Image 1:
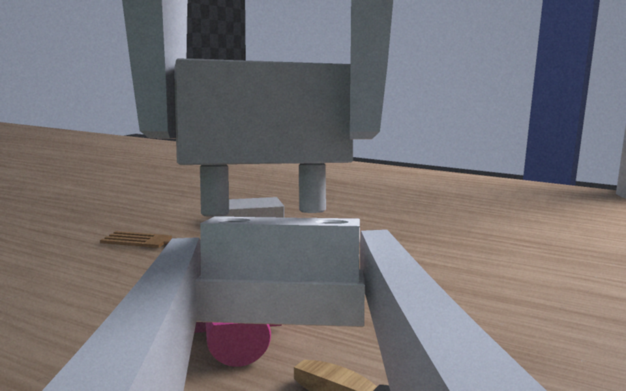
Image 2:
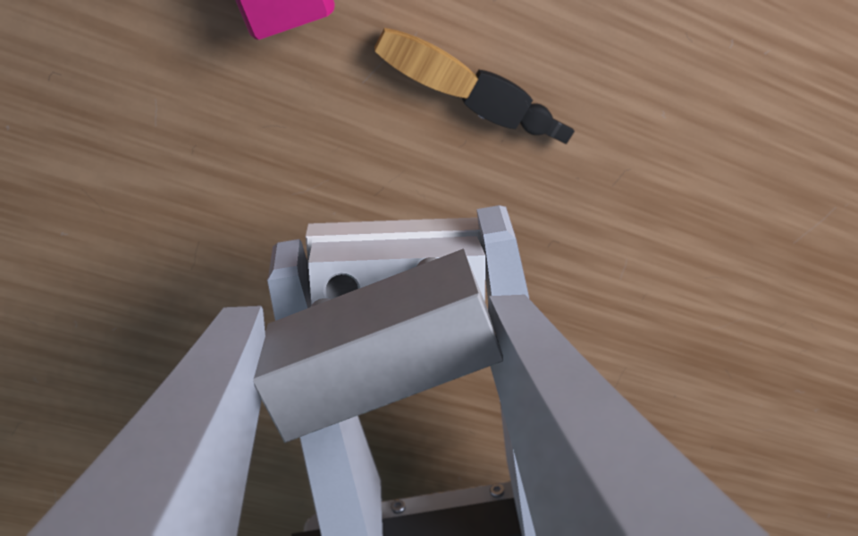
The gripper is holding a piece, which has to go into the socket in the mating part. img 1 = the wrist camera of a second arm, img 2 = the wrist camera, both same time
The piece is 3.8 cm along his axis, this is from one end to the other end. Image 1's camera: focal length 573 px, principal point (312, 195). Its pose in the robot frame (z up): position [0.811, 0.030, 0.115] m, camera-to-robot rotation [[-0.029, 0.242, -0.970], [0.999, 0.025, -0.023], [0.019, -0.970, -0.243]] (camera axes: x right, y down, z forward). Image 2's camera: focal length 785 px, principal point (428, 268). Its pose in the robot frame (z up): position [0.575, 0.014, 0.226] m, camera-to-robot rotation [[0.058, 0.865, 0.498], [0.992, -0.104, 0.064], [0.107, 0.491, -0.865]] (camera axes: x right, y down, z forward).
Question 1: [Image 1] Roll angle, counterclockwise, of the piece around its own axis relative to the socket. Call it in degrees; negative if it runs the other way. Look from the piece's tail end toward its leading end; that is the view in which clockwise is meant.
20
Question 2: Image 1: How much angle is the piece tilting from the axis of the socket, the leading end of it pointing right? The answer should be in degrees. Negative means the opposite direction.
1
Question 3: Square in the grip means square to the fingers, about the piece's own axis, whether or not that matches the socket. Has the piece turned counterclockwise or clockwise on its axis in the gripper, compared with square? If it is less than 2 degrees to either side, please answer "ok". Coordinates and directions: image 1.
Counterclockwise
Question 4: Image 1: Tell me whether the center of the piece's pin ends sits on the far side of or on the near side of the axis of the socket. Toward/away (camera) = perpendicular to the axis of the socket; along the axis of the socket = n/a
Far side
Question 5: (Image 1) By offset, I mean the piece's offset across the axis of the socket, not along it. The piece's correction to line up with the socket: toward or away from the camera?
Toward
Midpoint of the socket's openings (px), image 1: (282, 220)
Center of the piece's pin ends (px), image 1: (264, 213)
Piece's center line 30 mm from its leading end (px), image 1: (263, 97)
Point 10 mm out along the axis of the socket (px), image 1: (282, 182)
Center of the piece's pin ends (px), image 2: (377, 291)
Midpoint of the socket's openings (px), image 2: (398, 288)
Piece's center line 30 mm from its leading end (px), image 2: (378, 350)
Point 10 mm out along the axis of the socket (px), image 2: (400, 305)
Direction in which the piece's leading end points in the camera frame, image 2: [-0.07, -0.35, 0.94]
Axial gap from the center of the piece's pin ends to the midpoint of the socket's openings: 1.9 mm
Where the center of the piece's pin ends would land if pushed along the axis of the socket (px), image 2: (377, 288)
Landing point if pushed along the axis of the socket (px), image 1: (264, 220)
